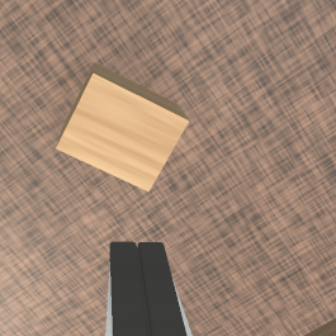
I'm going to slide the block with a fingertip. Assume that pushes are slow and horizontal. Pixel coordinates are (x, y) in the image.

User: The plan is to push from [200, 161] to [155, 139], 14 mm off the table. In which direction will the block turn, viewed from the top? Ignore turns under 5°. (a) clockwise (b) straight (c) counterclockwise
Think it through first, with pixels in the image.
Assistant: In the image, it goes mostly left.
The center of mass is at [120, 124].
The push's line passes through the center of mass.
Pushing left, through the center of mass, slides it with almost no turn.
Answer: b
